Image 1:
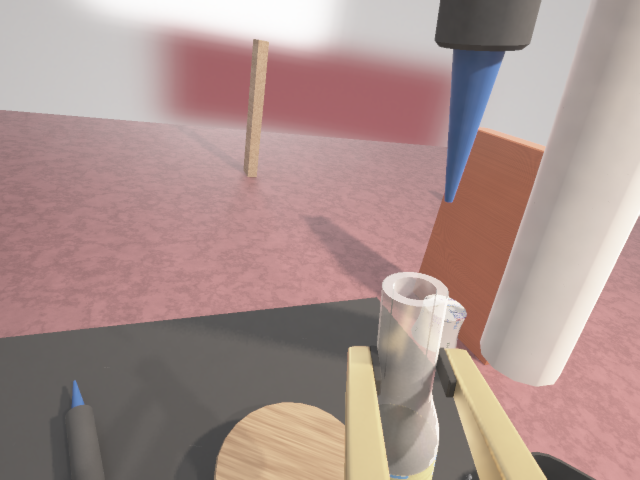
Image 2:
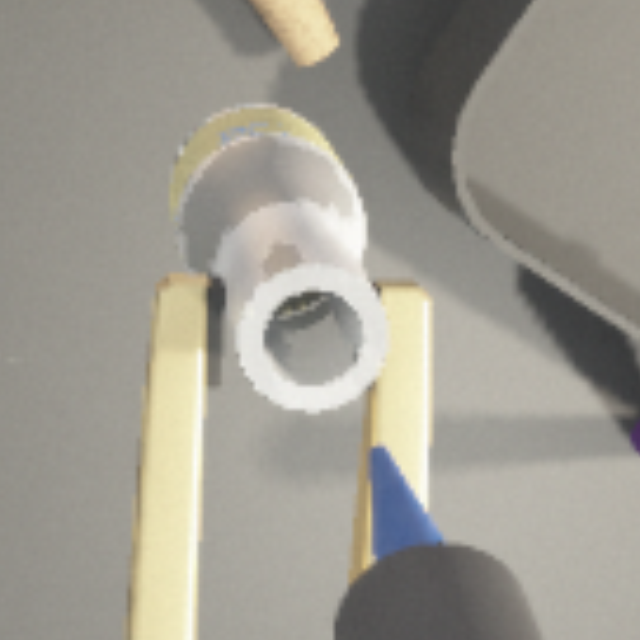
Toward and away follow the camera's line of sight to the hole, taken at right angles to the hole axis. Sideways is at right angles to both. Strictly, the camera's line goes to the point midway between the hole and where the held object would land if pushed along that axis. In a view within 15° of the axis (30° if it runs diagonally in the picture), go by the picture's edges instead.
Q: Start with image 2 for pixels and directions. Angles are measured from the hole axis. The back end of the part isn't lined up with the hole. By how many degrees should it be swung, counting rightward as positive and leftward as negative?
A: +3°
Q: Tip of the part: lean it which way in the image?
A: Left
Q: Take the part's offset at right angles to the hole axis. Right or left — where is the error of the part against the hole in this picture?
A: Right
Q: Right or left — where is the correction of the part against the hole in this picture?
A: Left
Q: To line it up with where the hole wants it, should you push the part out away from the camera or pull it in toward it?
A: Pull in
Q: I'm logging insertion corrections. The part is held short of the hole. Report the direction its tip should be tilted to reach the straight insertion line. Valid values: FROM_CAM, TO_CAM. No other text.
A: FROM_CAM
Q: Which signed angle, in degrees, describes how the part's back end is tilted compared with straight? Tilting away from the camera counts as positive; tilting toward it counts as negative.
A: +6°
